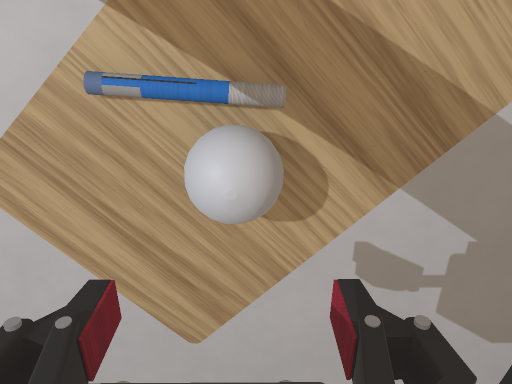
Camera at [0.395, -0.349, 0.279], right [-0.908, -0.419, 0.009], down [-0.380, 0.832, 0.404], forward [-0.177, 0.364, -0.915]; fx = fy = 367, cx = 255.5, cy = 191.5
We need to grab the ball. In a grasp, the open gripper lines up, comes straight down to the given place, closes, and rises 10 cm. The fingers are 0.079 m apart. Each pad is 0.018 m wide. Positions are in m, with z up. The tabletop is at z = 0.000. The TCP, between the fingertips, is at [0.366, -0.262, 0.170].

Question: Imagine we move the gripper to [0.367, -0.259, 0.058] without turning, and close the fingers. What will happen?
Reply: It slips out of the fingers as they lift.

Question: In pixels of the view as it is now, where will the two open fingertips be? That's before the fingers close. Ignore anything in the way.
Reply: [173, 187] and [294, 187]
